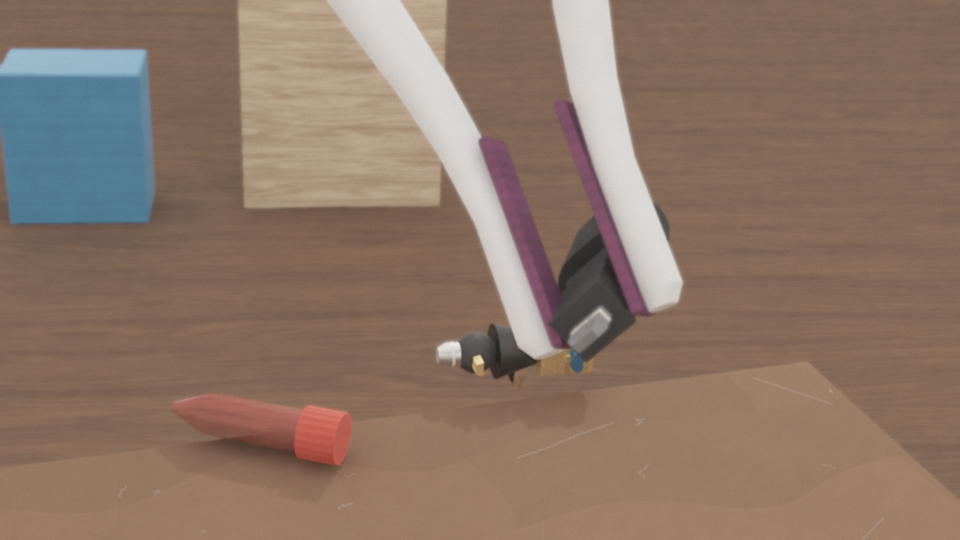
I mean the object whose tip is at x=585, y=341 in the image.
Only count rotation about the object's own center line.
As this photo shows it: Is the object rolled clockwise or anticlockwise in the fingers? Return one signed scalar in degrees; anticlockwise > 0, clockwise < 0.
17
